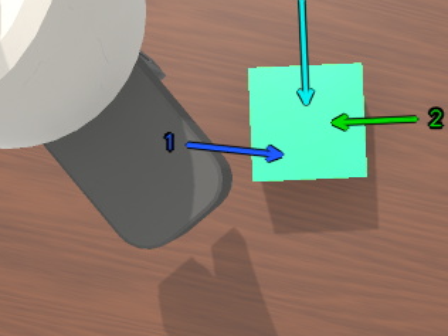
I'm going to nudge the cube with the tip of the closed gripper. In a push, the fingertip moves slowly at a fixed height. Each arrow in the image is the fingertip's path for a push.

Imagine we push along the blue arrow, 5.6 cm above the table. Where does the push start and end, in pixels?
From (188, 144) to (280, 154)

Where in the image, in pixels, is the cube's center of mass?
(307, 125)

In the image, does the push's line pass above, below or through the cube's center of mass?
Below it

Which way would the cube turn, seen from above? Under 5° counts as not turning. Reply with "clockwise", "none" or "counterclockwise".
counterclockwise
